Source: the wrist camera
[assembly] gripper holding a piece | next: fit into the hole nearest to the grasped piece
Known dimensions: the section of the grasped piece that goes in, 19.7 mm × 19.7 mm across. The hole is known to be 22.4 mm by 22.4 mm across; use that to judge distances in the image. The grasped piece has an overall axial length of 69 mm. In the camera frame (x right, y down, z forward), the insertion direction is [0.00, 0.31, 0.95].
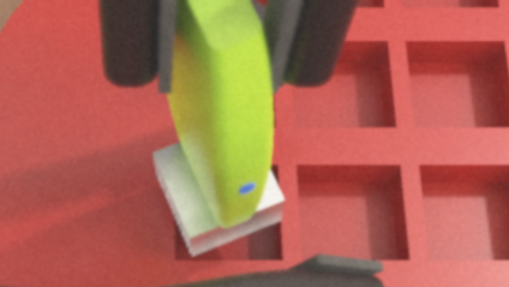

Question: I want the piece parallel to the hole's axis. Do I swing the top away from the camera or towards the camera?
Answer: away

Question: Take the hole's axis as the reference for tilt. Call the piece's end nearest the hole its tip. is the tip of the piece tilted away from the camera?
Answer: yes

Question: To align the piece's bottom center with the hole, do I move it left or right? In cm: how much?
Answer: 0.2 cm right

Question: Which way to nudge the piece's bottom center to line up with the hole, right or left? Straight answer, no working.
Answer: right

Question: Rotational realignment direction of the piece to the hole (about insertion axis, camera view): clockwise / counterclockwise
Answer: clockwise

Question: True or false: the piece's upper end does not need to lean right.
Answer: false

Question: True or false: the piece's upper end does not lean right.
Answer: true

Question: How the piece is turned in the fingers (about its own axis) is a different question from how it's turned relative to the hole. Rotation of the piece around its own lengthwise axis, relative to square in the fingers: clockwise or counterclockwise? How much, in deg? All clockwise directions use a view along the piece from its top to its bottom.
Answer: 21° counterclockwise

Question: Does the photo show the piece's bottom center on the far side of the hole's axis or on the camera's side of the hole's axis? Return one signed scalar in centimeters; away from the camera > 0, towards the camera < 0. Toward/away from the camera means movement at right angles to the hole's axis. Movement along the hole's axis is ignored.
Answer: 0.1

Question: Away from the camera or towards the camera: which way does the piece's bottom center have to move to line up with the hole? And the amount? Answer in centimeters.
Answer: 0.1 cm towards
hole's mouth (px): (227, 211)
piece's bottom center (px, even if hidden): (218, 199)
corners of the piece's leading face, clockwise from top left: (160, 178), (242, 144), (278, 220), (193, 255)
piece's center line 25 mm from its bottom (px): (216, 142)
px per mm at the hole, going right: 4.8
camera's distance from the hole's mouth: 18.7 cm
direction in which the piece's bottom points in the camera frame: [0.10, 0.25, 0.96]
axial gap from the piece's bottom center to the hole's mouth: 0.3 cm
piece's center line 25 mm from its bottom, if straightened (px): (229, 134)
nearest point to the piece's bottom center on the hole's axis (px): (228, 204)
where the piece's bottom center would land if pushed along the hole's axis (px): (217, 206)
